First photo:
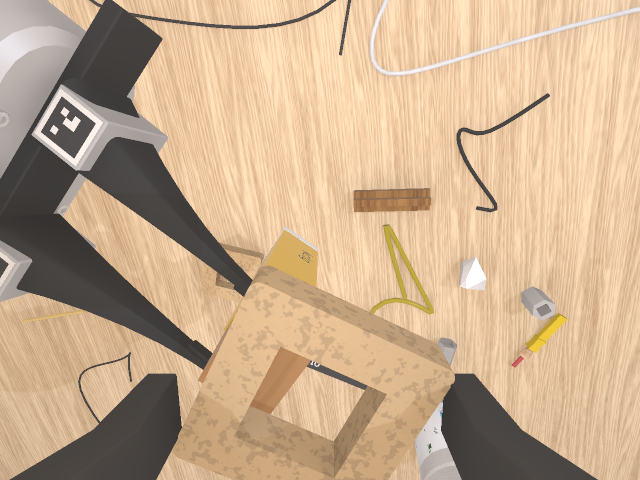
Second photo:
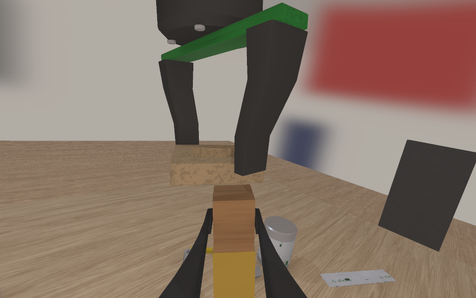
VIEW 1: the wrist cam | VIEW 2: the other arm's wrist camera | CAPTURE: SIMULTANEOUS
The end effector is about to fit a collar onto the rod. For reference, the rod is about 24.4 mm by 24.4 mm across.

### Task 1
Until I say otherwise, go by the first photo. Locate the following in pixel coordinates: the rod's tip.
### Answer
(253, 371)
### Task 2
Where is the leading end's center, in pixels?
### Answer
(311, 384)
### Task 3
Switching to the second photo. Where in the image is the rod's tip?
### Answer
(233, 191)
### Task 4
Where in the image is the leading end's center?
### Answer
(214, 170)
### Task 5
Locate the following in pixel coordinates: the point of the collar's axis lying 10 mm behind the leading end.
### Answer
(214, 155)
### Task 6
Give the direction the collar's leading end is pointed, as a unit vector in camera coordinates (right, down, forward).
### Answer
[-0.05, 0.98, 0.21]
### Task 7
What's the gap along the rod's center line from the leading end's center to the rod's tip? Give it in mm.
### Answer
10.3 mm
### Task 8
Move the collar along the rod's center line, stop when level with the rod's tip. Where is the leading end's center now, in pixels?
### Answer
(214, 184)
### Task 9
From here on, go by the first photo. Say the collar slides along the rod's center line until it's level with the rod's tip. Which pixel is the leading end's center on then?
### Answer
(312, 364)
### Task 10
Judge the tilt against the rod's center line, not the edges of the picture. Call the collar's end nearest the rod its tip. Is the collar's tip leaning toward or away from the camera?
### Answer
It's leaning toward the camera.
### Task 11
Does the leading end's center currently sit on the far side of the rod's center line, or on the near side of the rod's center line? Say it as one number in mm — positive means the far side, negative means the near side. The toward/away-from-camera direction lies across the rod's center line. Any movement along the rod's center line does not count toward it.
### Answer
-5.5
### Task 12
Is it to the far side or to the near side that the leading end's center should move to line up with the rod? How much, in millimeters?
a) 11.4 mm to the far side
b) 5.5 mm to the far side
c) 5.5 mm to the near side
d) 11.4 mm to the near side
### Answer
b
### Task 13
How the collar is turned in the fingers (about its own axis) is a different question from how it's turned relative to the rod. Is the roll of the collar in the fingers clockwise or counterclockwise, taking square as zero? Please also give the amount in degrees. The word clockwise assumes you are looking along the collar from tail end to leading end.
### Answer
26 deg clockwise
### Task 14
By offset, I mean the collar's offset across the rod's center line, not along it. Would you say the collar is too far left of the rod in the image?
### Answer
No
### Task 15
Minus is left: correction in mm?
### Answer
-16.9 mm
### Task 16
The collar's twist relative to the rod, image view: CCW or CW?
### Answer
CCW
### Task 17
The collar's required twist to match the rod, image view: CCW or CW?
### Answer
CW
